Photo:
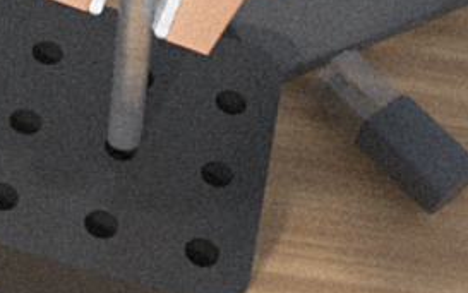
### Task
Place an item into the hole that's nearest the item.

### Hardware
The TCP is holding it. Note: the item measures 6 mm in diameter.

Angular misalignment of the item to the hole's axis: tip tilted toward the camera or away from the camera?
toward
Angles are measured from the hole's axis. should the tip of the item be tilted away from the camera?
yes
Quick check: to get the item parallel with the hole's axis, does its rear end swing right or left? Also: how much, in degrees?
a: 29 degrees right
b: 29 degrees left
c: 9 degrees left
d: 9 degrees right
d
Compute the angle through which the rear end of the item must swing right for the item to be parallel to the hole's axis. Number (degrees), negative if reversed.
9
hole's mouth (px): (120, 147)
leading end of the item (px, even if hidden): (123, 139)
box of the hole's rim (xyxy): [104, 134, 137, 161]
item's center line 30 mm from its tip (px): (136, 13)
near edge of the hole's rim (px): (116, 159)
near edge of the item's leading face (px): (120, 149)
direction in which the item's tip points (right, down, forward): [0.04, 0.63, 0.77]
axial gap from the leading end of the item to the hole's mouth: 0.0024 m
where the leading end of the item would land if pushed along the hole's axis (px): (121, 148)
